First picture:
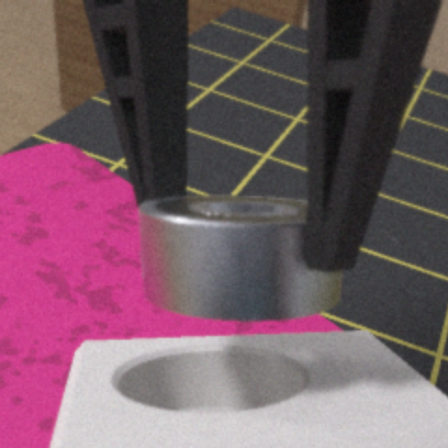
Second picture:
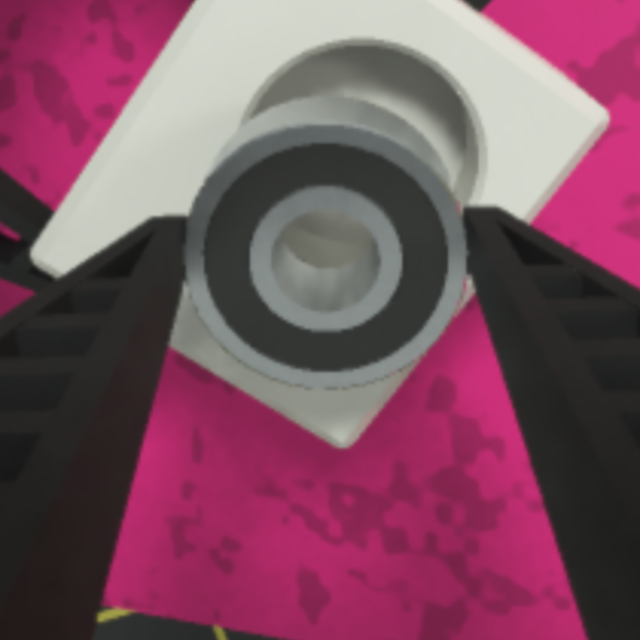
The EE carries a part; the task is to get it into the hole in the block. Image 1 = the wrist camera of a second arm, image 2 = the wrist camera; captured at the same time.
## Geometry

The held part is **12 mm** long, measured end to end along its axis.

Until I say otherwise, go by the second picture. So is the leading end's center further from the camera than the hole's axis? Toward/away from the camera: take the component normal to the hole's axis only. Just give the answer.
Yes
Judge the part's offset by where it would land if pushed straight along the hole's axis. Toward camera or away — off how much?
2 mm away from the camera.
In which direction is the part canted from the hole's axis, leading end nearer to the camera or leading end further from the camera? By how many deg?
Further, 1°
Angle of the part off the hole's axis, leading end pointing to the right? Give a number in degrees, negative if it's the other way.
+2
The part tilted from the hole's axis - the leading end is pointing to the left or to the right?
Right
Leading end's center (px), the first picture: [242, 292]
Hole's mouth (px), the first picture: [211, 373]
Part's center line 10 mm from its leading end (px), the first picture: [243, 223]
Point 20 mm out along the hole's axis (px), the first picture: [208, 247]
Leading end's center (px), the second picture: [328, 222]
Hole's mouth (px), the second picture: [360, 165]
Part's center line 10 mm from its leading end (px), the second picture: [326, 254]
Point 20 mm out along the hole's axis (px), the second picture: [368, 218]
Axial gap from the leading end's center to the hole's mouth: 14 mm
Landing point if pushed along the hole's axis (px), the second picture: [327, 186]
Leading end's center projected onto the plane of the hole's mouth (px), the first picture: [242, 376]
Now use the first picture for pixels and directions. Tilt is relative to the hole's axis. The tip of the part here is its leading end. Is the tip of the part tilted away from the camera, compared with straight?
Yes
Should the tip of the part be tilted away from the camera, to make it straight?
No
